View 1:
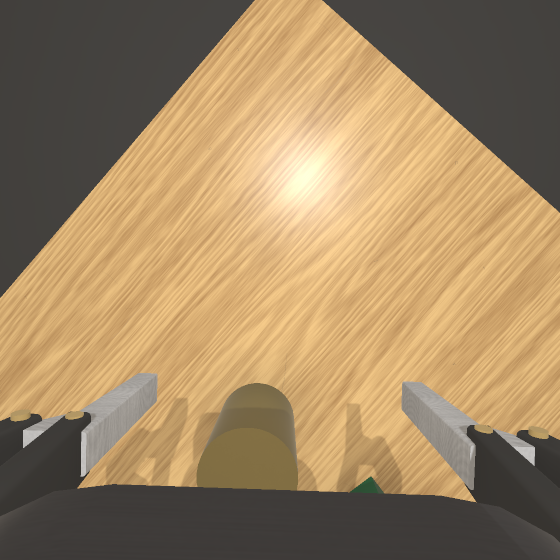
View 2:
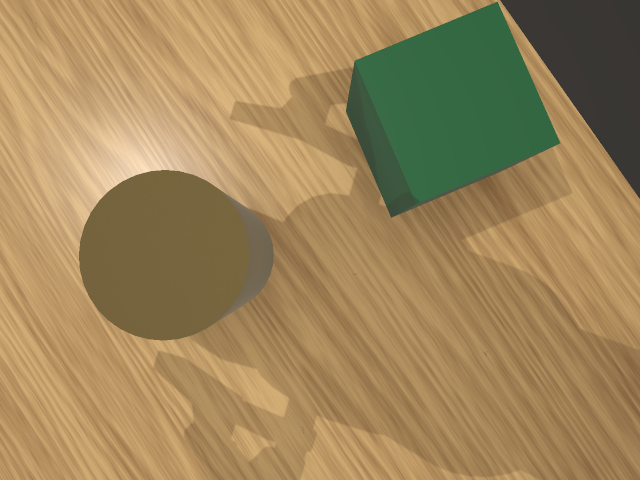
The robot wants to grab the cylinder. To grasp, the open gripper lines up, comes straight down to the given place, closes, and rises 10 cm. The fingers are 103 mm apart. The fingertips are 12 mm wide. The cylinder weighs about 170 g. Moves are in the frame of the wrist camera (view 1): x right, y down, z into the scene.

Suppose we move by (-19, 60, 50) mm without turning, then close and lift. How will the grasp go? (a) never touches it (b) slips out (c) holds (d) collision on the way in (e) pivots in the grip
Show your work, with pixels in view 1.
Open fingertips: (153, 468) and (337, 475)
Their height above the table: 71 mm
Way in: clear.
The fingers overlap it by 6 mm from their tips.
Width at the pads: 55 mm
Once gripped, the pads press on it head-on.
Weight: about 170 g
Center of mass: (253, 443), 0 mm horizontally from the middle of where it's gripped
The pads can hold that.
Answer: c

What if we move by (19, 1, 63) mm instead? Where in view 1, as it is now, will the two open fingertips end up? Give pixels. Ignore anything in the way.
(224, 358) and (398, 363)

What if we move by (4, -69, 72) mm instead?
(202, 241) and (368, 246)

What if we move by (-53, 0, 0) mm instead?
(32, 387) and (276, 395)

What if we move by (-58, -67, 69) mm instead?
(101, 244) and (269, 249)
